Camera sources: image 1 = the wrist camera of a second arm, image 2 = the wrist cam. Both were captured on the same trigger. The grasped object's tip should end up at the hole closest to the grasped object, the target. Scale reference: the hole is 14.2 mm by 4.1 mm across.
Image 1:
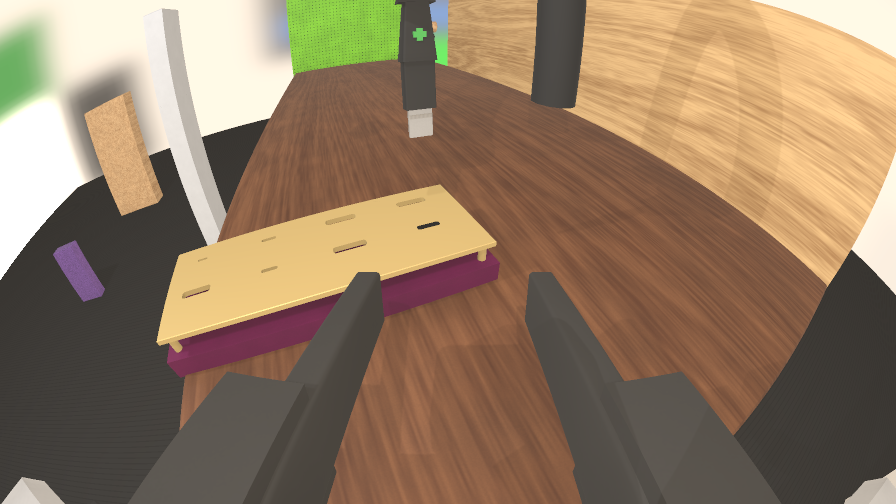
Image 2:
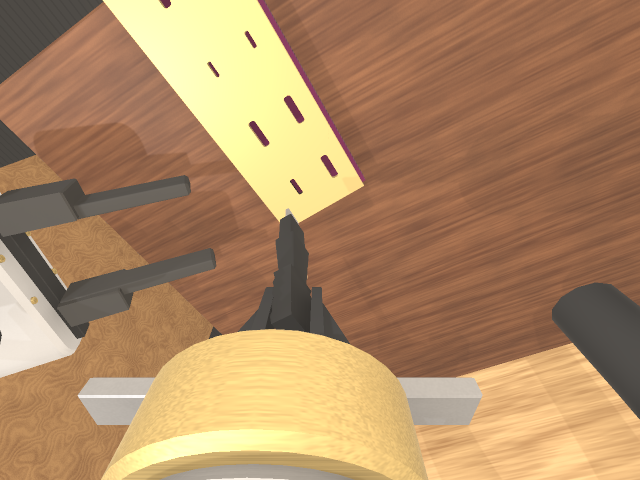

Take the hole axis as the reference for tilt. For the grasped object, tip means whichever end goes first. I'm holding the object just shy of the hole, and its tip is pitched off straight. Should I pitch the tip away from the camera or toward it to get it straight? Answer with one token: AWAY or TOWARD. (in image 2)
TOWARD

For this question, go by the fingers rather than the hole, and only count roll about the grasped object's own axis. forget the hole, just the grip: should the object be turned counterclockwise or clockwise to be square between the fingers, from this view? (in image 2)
clockwise

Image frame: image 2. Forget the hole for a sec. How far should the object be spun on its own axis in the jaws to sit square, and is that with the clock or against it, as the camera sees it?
29 degrees with the clock

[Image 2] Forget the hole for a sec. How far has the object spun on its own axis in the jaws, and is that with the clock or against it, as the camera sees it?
29 degrees against the clock

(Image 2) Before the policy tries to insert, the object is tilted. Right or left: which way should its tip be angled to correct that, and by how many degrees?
Right, 3 degrees

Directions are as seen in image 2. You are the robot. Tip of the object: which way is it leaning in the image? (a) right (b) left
b

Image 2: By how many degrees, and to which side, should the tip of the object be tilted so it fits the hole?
3° to the right

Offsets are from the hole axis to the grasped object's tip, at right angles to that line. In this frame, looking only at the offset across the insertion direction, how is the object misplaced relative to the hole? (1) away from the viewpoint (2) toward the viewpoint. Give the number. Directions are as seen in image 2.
2

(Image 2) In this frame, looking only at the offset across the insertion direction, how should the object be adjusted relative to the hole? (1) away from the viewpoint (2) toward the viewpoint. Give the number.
1

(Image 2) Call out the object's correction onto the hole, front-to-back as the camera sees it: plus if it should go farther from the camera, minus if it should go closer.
+2.4 mm
